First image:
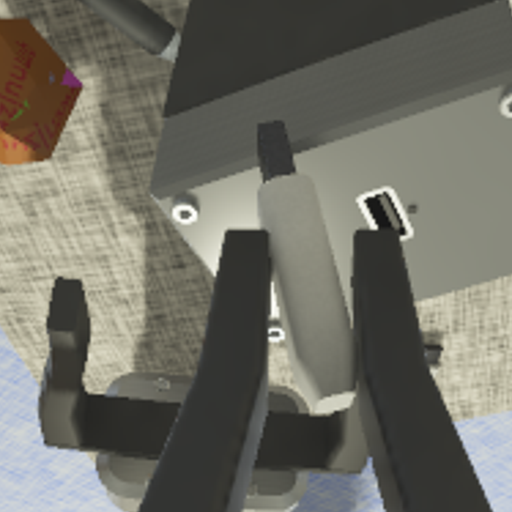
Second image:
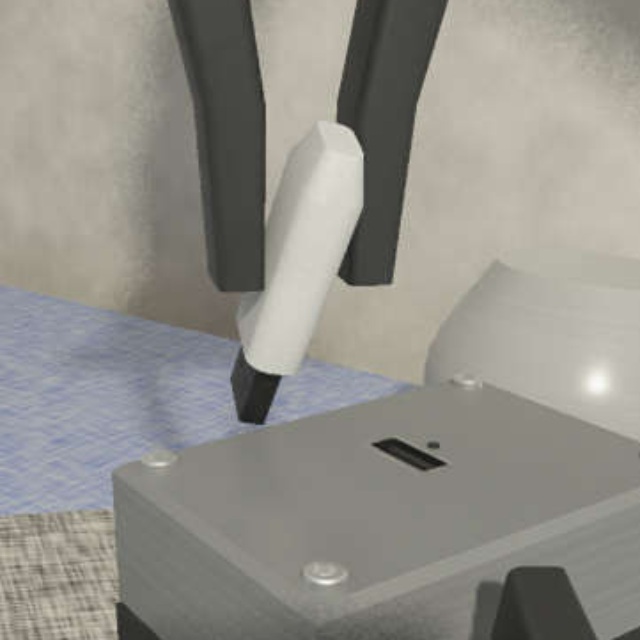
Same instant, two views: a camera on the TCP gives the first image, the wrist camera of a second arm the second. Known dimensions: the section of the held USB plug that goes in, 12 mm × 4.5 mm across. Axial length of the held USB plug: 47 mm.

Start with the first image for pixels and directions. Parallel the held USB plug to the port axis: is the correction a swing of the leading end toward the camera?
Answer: no

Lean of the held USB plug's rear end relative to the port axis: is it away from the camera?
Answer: yes

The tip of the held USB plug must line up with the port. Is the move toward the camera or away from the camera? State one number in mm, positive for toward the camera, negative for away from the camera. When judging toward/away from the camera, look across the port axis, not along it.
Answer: -21.9

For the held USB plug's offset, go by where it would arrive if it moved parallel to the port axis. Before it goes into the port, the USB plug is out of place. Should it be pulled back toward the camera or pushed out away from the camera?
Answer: Pushed out

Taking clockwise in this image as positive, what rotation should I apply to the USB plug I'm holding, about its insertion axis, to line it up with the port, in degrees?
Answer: -24°

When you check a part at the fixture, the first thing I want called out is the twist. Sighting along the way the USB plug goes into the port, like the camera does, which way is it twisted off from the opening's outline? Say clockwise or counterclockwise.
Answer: clockwise

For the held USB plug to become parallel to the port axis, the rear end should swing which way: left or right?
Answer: left

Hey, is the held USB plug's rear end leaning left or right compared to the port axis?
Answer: right
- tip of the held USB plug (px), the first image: (270, 140)
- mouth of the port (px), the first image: (386, 216)
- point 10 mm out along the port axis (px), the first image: (390, 254)
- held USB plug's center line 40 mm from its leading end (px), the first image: (323, 357)
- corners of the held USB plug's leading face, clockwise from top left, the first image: (257, 123), (283, 118), (282, 156), (257, 160)
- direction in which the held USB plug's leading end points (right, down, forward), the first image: [-0.22, -0.85, 0.49]
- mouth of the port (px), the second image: (407, 454)
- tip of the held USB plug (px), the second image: (246, 402)
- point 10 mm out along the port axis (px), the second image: (412, 393)
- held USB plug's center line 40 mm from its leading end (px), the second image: (322, 187)
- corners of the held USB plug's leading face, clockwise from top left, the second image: (229, 378), (253, 382), (263, 426), (238, 423)
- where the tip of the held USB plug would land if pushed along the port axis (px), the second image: (246, 415)
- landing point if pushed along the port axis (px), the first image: (270, 132)

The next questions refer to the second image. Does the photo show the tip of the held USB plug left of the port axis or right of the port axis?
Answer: left

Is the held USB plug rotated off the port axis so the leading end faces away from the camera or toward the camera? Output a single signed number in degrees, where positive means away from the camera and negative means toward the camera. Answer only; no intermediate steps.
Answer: 15

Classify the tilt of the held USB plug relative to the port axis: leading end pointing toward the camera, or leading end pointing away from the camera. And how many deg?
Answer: away, 15°

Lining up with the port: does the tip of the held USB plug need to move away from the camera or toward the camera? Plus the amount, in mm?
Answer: toward, 14.4 mm
